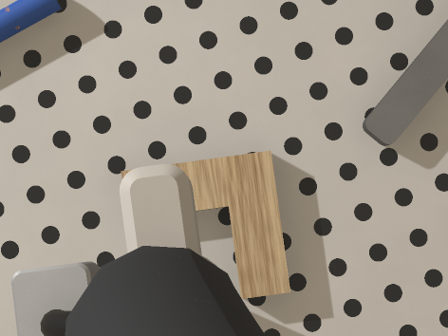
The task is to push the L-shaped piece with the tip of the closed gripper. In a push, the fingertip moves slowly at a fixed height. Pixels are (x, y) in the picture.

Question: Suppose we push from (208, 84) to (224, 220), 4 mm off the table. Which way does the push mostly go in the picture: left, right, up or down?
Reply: down

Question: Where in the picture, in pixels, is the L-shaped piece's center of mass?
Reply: (222, 209)

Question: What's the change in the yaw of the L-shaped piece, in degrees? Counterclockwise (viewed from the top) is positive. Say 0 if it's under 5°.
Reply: 0
